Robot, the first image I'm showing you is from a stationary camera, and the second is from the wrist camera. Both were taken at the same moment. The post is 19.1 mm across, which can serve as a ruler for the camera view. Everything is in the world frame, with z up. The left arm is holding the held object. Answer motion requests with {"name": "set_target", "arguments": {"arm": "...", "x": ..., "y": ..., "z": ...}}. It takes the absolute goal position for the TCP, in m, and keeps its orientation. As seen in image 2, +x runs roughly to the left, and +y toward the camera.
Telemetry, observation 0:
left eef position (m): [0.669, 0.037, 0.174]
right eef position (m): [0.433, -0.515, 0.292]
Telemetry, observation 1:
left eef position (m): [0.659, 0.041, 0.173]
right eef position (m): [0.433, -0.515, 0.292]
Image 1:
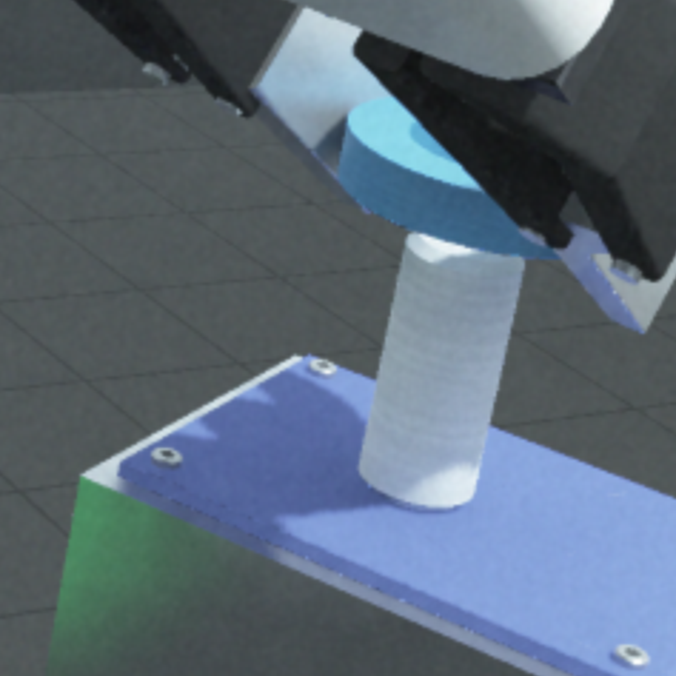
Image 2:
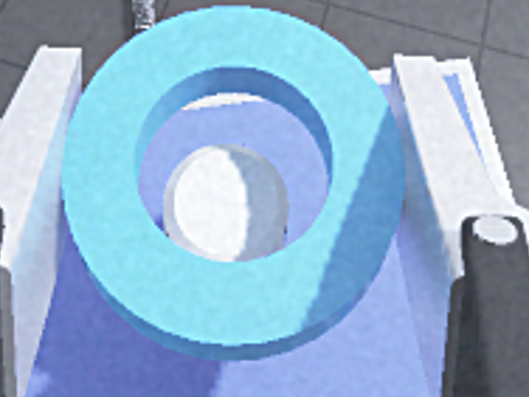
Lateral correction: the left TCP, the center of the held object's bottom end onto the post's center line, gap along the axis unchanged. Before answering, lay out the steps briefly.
Now at [0.659, 0.041, 0.173]
Move by [0.001, 0.000, 0.000]
x: 0.659 + 0.001 = 0.660
y: 0.041 + 0.000 = 0.041
z: 0.173 + 0.000 = 0.173
Final answer: {"name": "set_target", "arguments": {"arm": "left", "x": 0.660, "y": 0.041, "z": 0.173}}
